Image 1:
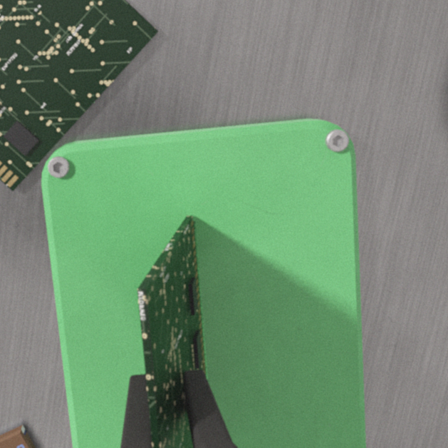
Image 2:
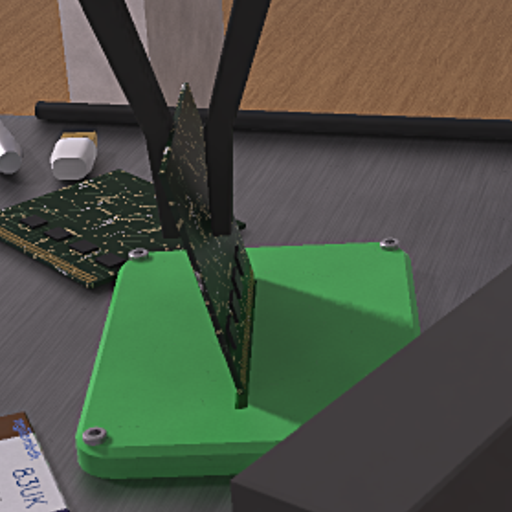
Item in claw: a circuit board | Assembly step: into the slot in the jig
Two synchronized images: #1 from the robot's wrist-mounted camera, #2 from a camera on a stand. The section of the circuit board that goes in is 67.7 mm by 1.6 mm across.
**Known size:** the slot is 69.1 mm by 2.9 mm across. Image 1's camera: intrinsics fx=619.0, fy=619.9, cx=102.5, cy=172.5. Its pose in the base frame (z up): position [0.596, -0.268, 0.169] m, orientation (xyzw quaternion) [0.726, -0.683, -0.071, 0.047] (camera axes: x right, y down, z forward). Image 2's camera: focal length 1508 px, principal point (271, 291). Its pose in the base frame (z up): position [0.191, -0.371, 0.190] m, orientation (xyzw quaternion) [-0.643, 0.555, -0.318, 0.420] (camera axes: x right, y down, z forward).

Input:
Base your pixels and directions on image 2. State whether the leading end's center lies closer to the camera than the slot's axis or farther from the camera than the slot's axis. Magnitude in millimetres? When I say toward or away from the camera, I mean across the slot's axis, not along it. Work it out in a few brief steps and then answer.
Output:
Image 2: leading end at (247, 331), slot at (246, 339)
Image 1: leading end at (199, 336), slot at (199, 343)
Let g be the gap along the axis, d the offset away from image 2's camera, and s the offset to the right in image 2
s ≈ 0.3 mm
In image 2 it looks 2.2 mm out along the axis: 0.88 g + 0.47 d = 2.2
In image 1 it looks -1.7 mm out along the axis: 0.43 g - 0.9 d + 0.09 s = -1.7
Solving: g = 1.2 mm, d = 2.5 mm
So: Farther, 2.5 mm

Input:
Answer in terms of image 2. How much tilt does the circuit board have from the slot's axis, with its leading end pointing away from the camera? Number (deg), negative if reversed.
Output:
-2

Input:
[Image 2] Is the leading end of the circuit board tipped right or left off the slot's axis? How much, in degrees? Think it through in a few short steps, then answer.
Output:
Leading end at (247, 331)
50 mm back along its center line: (185, 155)
If it were straight, that would be at (234, 149)
The difference has a component of 49.2 px left
At about 4.11 px/mm, that's 49.2 / 4.11 = 12.0 mm
Its back end leans asin(12.0 / 50) = 14° that way, so its leading end points right
So: Right, 14°
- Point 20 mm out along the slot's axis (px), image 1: (209, 378)
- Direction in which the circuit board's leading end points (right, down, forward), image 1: [0.28, -0.16, 0.95]
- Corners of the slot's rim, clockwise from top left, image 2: (246, 280), (256, 280), (247, 408), (234, 408)
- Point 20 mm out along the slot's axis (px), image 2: (241, 269)
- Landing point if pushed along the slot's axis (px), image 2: (247, 334)
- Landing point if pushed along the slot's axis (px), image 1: (199, 334)
